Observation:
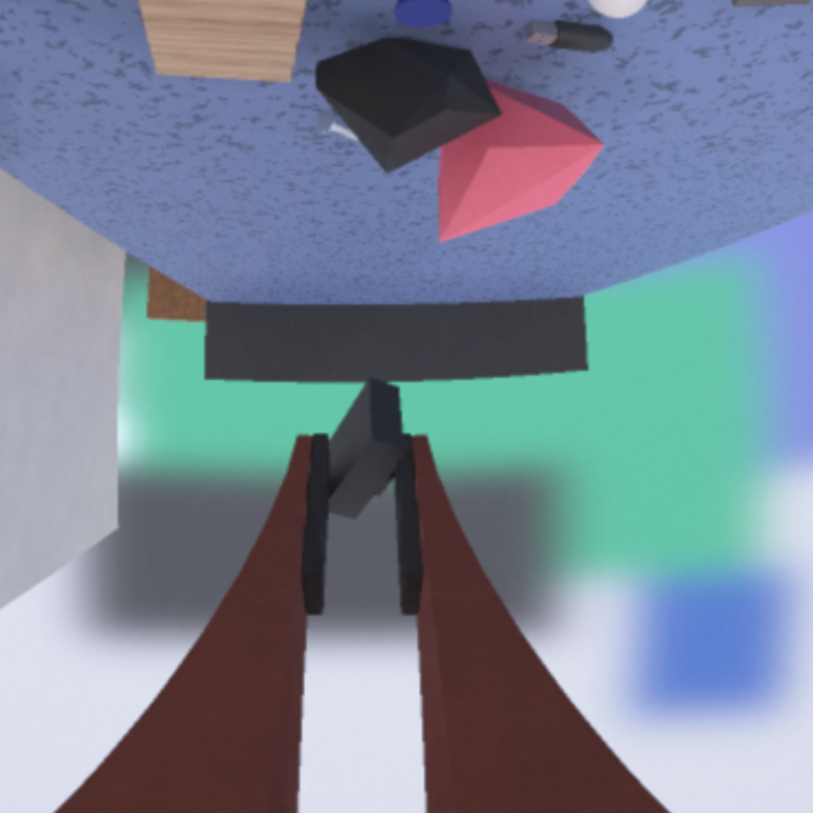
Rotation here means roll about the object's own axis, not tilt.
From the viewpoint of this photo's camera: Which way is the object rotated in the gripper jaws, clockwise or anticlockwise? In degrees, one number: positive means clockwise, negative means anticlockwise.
24
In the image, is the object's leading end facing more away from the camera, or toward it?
Away
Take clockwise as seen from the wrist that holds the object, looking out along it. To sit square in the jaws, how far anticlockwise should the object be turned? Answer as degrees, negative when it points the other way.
24
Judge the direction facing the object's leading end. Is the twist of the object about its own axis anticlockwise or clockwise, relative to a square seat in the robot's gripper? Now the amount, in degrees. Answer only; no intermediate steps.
24° anticlockwise
